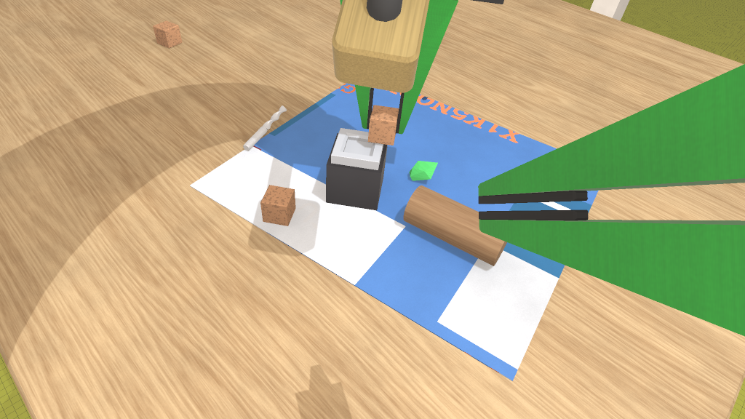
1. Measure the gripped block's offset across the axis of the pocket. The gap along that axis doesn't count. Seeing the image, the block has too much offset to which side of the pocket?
The right
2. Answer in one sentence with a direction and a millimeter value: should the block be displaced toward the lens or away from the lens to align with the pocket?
It should be displaced 9.7 mm toward the lens.
